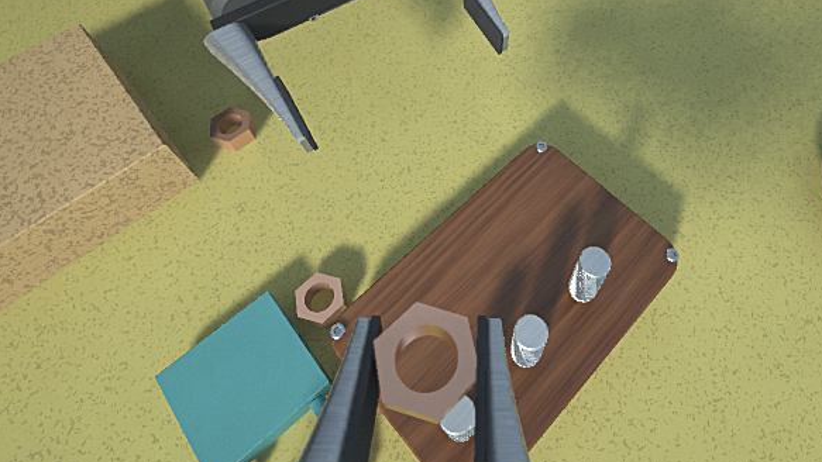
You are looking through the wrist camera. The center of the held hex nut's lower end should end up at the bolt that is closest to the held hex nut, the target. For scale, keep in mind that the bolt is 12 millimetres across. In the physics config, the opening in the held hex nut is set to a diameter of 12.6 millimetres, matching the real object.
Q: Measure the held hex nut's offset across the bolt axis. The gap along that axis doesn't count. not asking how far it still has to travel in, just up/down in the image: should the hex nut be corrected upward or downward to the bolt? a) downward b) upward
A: a
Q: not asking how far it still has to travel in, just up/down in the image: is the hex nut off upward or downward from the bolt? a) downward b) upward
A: b
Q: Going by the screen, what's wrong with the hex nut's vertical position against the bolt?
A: It's high
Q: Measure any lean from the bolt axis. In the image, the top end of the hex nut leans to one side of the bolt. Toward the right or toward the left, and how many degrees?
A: Toward the right, 4°
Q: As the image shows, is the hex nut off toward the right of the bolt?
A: No
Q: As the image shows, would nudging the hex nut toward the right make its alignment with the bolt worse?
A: No
